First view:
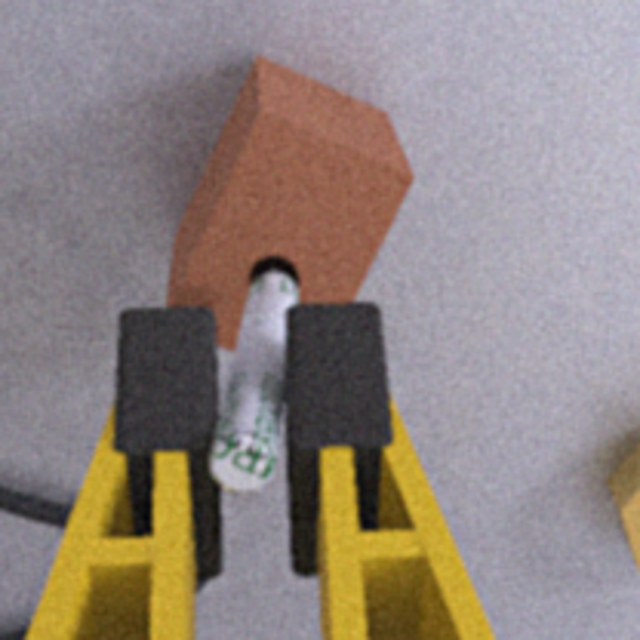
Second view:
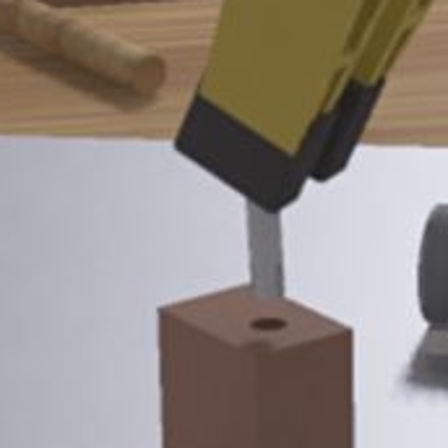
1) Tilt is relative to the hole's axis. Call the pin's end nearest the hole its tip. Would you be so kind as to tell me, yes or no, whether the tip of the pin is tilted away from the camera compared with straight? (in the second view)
Yes
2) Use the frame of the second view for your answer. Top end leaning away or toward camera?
toward
